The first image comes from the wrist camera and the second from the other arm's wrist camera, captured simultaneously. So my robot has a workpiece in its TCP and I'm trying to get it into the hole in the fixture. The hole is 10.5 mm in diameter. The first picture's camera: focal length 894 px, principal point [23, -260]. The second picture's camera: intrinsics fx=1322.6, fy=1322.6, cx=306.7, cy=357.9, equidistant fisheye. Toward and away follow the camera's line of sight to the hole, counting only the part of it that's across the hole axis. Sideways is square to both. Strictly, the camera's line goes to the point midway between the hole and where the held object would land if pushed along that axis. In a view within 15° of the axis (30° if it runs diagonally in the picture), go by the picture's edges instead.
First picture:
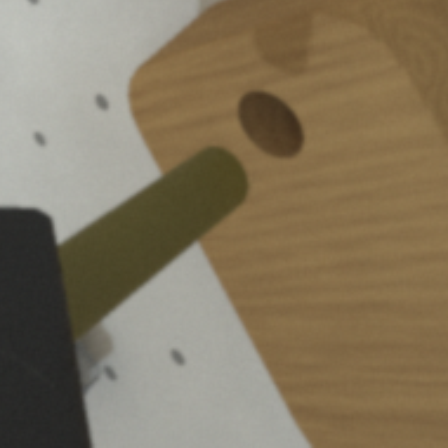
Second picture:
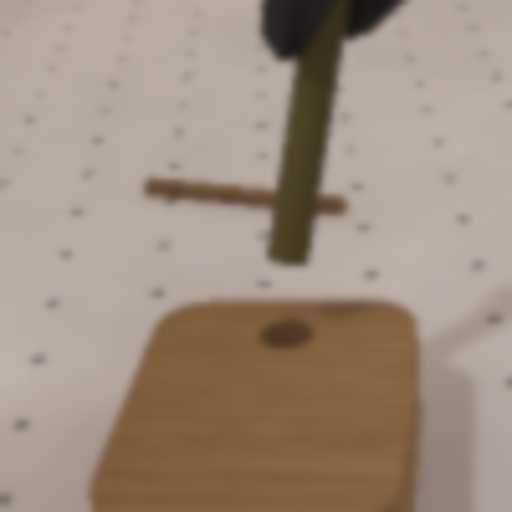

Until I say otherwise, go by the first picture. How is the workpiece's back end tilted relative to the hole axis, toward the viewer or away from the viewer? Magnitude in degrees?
16° toward

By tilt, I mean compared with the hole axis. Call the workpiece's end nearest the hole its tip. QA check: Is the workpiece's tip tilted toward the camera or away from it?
The tip is tilted 16° away from the camera.

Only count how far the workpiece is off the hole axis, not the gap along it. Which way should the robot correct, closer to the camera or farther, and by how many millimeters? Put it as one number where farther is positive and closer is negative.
+1.7 mm
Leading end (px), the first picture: [219, 177]
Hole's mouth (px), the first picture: [269, 124]
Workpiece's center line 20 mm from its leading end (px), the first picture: [143, 234]
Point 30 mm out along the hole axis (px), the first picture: [156, 254]
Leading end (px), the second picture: [287, 259]
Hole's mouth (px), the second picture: [286, 334]
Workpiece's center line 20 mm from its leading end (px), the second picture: [303, 154]
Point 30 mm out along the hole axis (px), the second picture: [271, 191]
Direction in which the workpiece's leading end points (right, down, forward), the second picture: [-0.15, 0.92, 0.36]
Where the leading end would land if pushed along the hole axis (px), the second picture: [294, 331]
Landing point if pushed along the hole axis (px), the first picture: [273, 116]

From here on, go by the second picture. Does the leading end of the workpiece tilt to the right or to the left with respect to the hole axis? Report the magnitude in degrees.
14° left
